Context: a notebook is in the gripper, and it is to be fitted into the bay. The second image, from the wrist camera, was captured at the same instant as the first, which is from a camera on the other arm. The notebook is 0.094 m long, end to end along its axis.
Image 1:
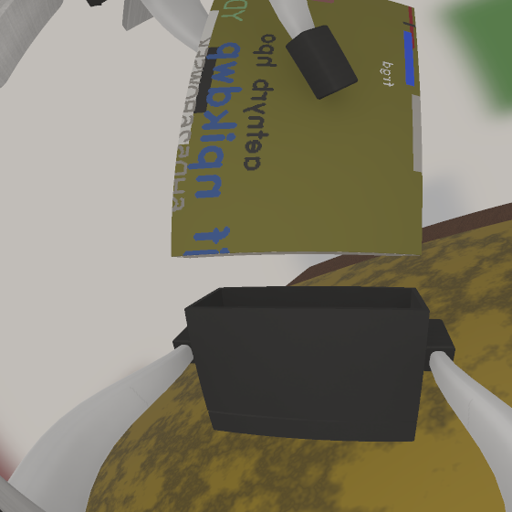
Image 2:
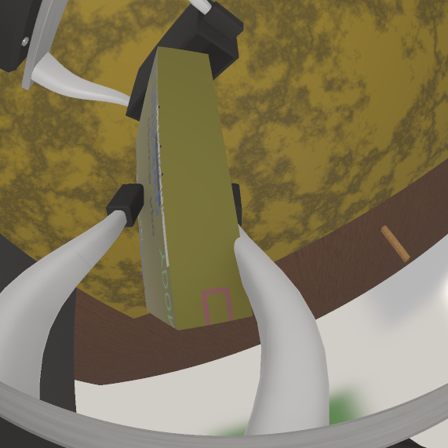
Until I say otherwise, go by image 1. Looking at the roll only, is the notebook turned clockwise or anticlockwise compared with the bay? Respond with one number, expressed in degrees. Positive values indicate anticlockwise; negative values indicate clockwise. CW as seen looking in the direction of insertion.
19
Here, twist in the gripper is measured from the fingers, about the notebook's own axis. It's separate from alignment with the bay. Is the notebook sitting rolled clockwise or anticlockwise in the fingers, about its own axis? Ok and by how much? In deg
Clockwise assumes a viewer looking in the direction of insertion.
23° clockwise
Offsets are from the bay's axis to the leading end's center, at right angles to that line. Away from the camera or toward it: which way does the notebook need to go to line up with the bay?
away
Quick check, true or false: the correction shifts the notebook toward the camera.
False
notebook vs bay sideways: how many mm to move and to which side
2 mm, right
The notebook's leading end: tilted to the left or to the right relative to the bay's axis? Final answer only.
left
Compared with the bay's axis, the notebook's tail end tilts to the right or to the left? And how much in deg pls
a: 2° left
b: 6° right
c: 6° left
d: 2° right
d
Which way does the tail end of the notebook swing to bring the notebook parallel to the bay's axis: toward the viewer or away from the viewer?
toward
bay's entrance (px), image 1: (305, 295)
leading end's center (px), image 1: (297, 253)
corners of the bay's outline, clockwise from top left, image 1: (191, 306), (221, 288), (411, 288), (422, 308)
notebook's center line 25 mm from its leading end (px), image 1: (300, 167)
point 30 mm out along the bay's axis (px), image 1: (302, 196)
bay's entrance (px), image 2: (174, 88)
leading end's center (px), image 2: (165, 102)
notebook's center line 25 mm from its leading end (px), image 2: (167, 146)
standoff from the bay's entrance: 14 mm
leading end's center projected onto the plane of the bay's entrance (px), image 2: (168, 83)
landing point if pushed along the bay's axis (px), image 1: (299, 299)
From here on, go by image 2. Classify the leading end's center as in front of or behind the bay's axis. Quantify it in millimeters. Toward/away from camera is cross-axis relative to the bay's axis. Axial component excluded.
3 mm in front
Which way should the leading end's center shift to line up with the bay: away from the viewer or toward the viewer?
away
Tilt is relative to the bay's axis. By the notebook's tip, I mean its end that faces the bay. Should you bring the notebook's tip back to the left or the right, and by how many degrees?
The right, 8°
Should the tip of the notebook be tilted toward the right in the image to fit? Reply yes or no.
yes
